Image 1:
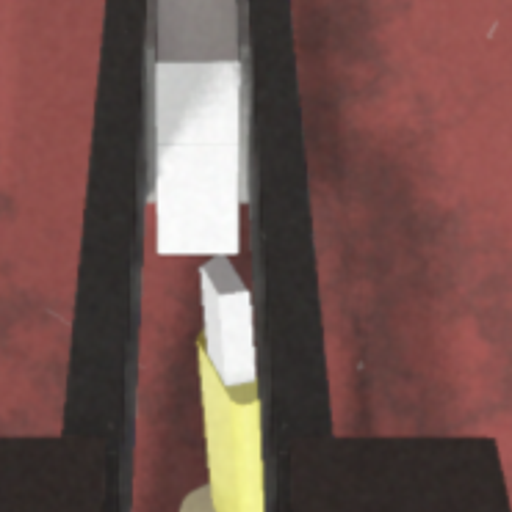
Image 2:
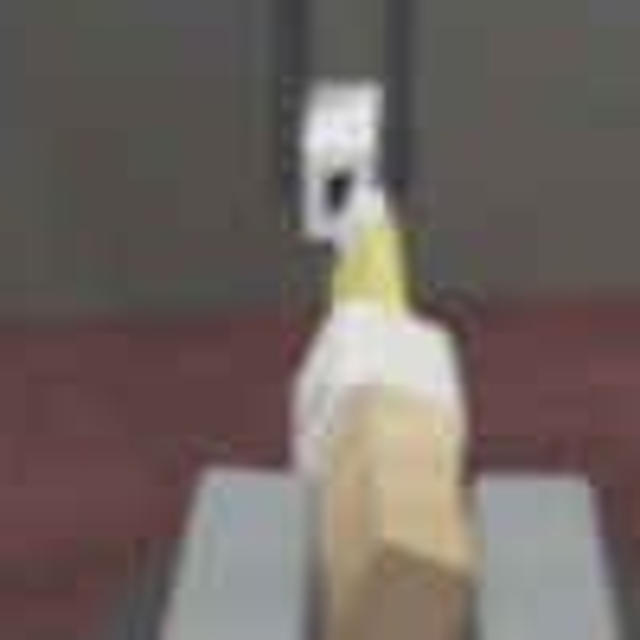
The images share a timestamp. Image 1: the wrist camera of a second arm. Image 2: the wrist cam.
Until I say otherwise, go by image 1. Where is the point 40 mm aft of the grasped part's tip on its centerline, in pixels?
x=239, y=495
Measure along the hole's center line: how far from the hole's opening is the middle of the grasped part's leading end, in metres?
0.0092 m
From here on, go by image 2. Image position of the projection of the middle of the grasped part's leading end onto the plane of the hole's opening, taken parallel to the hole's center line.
x=360, y=184
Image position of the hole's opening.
x=338, y=193
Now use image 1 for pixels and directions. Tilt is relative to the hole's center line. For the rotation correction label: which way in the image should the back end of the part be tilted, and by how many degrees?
Left, 4°
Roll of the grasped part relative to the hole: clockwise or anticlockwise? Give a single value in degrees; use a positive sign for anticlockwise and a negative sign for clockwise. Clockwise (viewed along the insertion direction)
-25
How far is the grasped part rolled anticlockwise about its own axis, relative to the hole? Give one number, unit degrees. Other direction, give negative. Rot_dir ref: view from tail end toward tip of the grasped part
-25
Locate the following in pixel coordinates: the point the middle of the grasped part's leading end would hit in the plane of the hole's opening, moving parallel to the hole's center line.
x=223, y=219
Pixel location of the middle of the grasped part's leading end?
x=222, y=276
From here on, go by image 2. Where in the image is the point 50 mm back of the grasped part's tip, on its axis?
x=374, y=389
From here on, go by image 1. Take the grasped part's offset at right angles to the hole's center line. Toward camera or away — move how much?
1.4 mm away from the camera.
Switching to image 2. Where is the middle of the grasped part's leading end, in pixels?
x=358, y=209
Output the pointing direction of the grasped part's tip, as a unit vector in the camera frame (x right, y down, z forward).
[-0.05, -0.33, 0.94]
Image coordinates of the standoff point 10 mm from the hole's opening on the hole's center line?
x=335, y=221
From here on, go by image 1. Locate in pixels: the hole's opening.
x=197, y=209
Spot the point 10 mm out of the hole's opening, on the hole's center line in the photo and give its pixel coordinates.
x=197, y=271
